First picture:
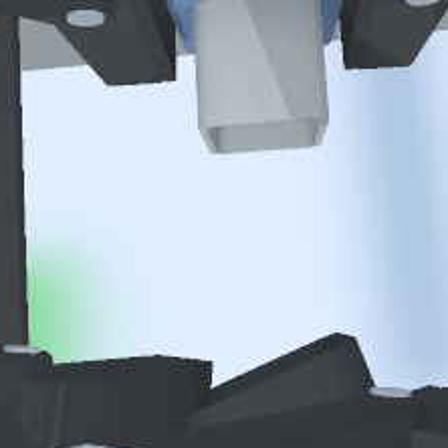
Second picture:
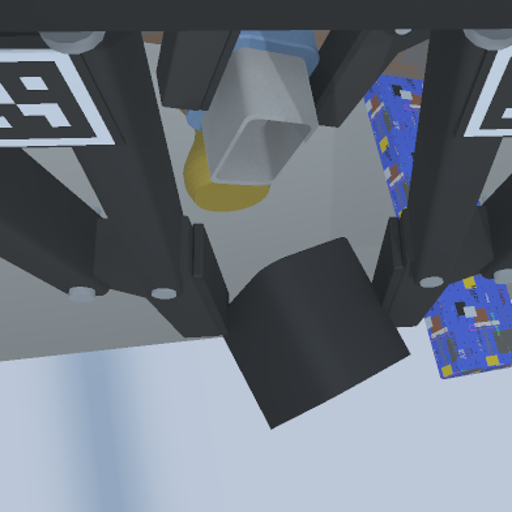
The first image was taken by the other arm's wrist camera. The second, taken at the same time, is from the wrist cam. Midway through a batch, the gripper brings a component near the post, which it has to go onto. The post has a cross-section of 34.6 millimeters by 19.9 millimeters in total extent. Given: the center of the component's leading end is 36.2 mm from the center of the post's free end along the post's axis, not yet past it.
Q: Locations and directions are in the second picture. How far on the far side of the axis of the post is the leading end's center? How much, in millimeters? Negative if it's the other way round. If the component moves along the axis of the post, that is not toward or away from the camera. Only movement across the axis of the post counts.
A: 0.6
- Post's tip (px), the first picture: (265, 137)

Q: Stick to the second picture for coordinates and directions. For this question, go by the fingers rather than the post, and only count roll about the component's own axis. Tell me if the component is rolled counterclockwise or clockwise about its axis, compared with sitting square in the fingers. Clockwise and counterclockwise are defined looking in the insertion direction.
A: Clockwise

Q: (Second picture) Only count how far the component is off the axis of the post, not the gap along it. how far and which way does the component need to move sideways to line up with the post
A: 2.0 mm right
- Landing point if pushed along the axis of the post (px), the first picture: (255, 139)
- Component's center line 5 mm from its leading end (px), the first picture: (281, 399)
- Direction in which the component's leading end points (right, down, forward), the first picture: [-0.39, -0.89, 0.23]
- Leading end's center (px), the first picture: (269, 368)
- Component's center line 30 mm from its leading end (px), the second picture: (333, 385)
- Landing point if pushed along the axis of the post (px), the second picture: (254, 156)
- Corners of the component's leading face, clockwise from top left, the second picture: (264, 263), (355, 231), (287, 294), (208, 325)
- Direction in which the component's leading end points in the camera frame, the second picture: [-0.48, -0.87, 0.10]
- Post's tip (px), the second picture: (262, 153)

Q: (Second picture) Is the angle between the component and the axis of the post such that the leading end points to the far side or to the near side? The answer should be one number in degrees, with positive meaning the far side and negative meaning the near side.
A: -7

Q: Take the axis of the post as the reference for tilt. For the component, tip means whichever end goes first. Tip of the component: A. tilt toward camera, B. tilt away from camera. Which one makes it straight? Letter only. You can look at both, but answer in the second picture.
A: B

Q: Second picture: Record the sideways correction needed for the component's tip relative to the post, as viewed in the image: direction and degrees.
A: Right, 17°
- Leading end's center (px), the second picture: (277, 281)
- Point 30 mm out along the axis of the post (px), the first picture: (277, 326)

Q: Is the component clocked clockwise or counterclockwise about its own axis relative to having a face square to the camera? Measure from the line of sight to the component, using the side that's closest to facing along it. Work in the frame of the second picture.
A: Clockwise
